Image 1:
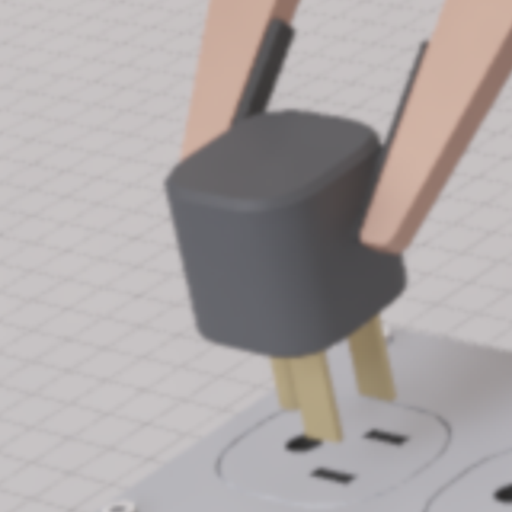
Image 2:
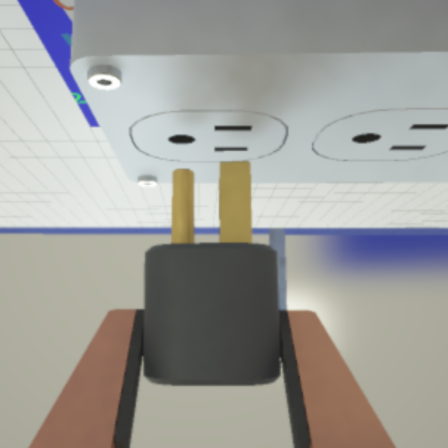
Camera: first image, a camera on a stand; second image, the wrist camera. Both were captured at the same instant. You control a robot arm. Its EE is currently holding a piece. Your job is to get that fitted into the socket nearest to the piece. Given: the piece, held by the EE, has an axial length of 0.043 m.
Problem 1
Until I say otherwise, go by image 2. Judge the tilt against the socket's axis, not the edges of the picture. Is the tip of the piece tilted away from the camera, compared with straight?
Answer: No
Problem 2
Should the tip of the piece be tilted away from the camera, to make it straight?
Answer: Yes
